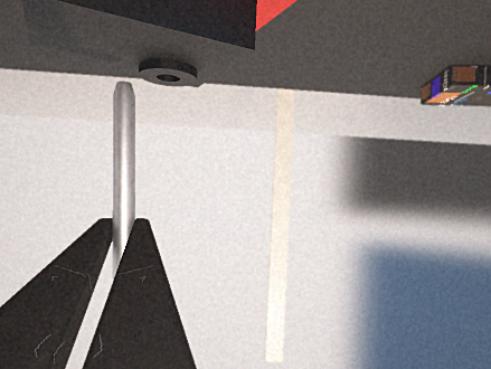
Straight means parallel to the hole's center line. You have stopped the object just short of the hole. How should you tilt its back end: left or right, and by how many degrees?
Left, 2°

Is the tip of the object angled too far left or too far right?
Too far left

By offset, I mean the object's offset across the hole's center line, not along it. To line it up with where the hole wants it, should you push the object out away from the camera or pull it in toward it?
Push out

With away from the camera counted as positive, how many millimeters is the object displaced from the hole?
-2.0 mm

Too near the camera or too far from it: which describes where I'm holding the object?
Too near the camera.

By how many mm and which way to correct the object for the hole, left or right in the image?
13.6 mm right
